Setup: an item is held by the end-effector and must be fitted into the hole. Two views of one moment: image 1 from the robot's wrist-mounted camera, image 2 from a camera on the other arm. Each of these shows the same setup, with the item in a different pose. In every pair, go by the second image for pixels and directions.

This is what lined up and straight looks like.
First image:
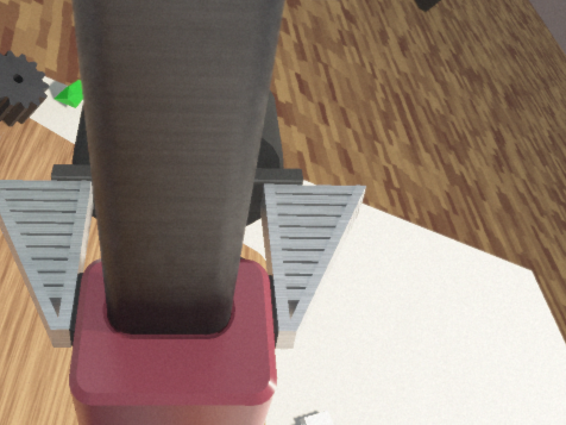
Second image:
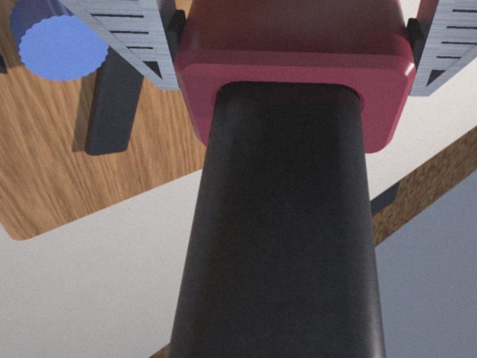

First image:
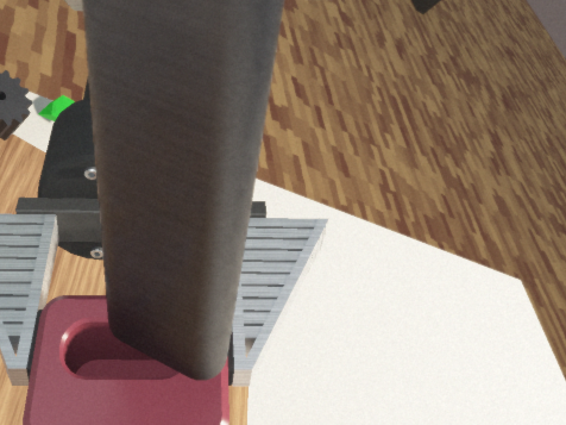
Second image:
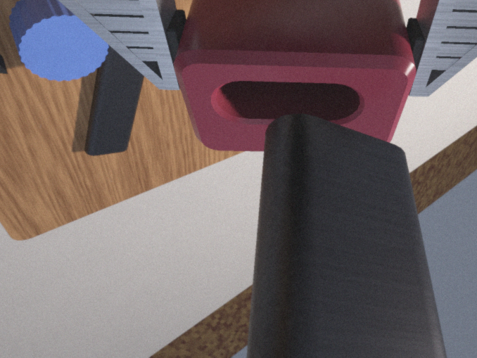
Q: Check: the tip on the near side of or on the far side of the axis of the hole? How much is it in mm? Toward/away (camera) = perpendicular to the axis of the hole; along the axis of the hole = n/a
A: 1 mm to the far side
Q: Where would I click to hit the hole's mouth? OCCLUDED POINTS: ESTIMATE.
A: (288, 105)

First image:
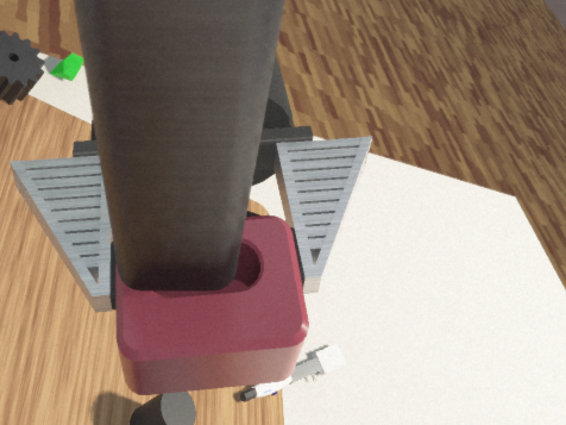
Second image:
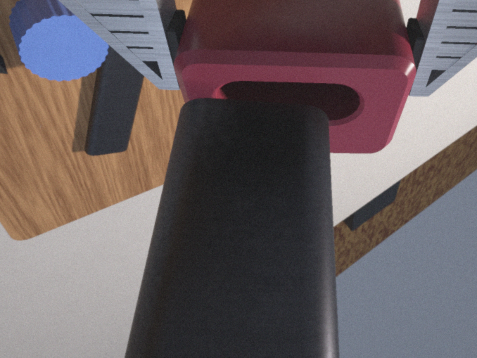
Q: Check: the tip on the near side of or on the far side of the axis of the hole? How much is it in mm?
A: 1 mm to the far side
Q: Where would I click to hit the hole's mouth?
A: (288, 105)

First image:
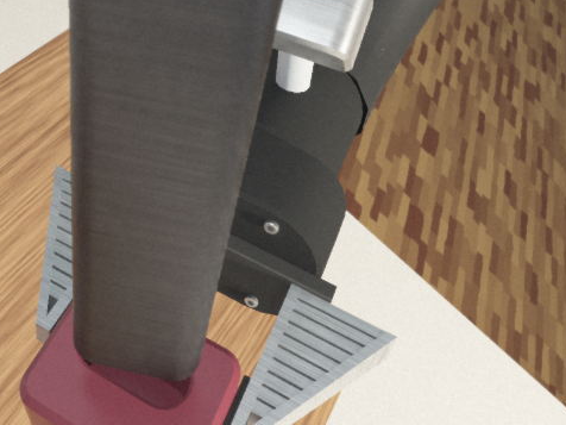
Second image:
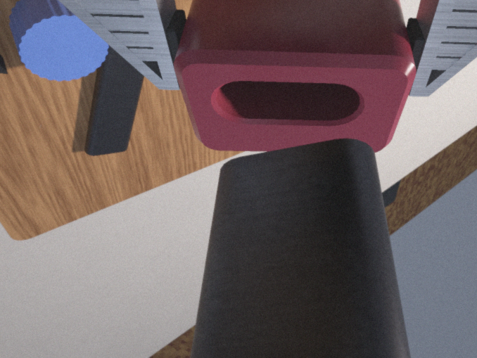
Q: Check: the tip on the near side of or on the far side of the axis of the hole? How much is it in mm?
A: 1 mm to the far side
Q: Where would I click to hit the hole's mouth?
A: (288, 105)

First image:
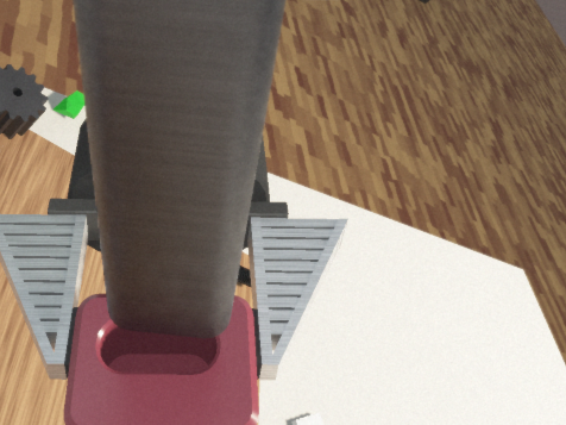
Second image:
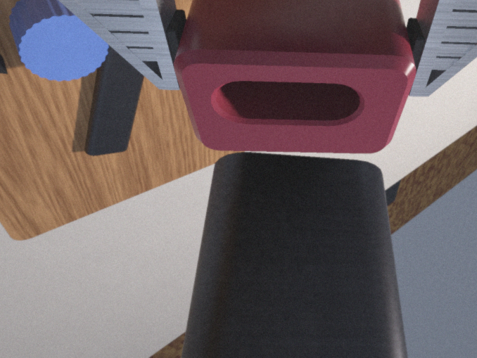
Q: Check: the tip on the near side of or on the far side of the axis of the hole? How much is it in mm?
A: 2 mm to the near side
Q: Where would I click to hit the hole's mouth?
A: (288, 105)

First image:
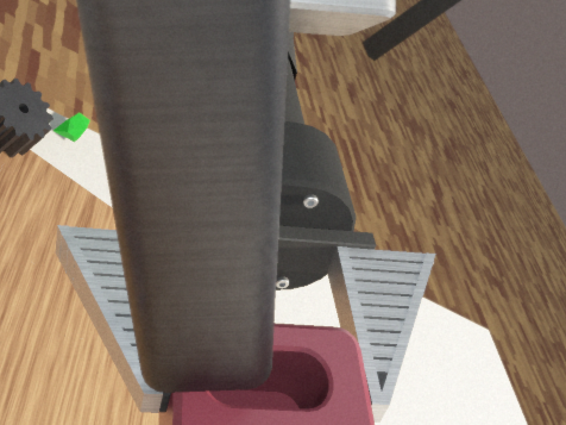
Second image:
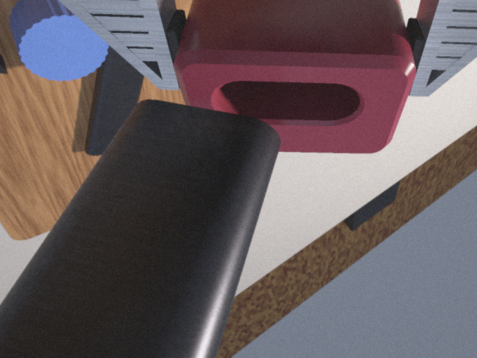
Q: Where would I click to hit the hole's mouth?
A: (288, 105)
